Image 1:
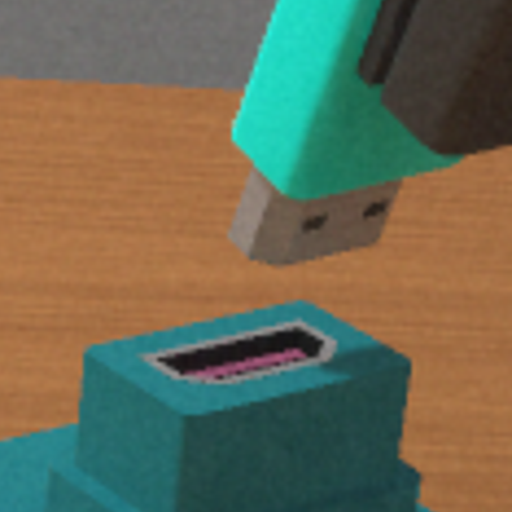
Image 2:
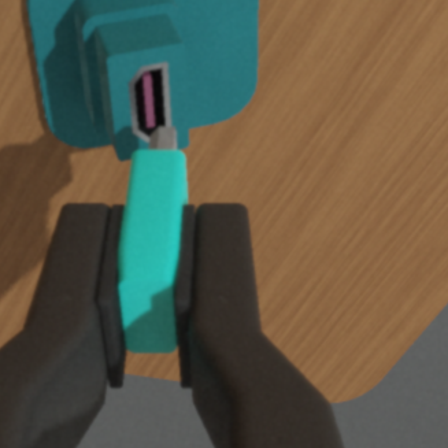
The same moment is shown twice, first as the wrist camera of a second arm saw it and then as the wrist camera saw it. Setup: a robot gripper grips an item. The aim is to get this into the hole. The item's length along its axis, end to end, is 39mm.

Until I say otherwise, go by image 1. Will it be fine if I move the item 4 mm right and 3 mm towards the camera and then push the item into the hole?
Not yet. That move goes the wrong way. Swing the item's back end 11° left and 15° away from the camera, pivoting on its tip. Move the item 4 mm left and 3 mm towards the camera. Then guide it straight in.
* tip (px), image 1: (312, 240)
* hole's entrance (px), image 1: (248, 355)
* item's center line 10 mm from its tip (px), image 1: (350, 140)
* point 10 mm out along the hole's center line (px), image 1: (262, 238)
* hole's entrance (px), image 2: (150, 104)
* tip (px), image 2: (164, 157)
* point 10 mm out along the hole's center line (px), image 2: (164, 137)
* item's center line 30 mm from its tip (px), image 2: (152, 277)
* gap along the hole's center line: 9 mm
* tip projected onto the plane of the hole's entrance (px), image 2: (151, 127)
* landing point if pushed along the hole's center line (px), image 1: (299, 344)
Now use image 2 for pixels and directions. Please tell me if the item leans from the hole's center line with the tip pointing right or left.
right
